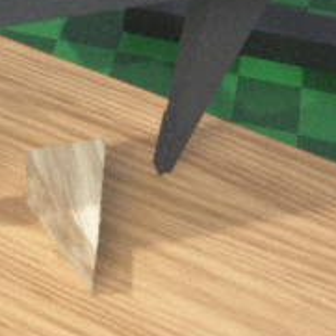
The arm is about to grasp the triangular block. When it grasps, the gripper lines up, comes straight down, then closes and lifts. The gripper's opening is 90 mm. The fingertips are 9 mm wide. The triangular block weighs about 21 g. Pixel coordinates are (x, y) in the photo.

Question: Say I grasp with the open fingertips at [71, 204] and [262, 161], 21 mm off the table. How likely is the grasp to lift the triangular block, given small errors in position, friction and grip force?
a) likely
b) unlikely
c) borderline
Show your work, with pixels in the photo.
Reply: Way in: a finger hits the triangular block at [66, 174].
Answer: b
